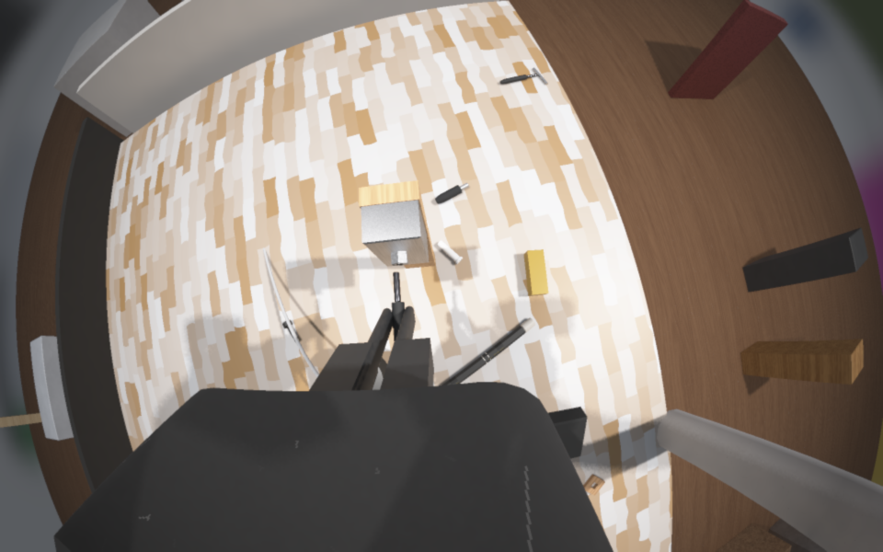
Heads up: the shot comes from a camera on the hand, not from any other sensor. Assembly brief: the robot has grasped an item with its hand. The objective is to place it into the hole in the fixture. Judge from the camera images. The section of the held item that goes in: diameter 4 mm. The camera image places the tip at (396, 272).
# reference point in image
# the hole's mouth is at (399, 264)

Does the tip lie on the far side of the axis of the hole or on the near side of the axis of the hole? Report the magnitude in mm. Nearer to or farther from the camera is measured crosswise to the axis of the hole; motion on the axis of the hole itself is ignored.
Hard to tell from this view: probably between 0 mm and 13 mm to the far side. I'd look again from closer, or from another side.
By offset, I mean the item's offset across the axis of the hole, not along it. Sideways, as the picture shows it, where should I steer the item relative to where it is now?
Further right
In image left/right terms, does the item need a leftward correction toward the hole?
No
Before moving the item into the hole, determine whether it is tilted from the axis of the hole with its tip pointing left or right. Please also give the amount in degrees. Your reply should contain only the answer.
1 deg right
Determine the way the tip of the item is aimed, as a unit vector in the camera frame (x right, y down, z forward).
[-0.08, -0.99, 0.15]
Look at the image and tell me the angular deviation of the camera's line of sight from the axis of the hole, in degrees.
79
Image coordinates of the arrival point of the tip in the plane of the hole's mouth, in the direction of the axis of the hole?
(395, 266)
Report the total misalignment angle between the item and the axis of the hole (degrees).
1
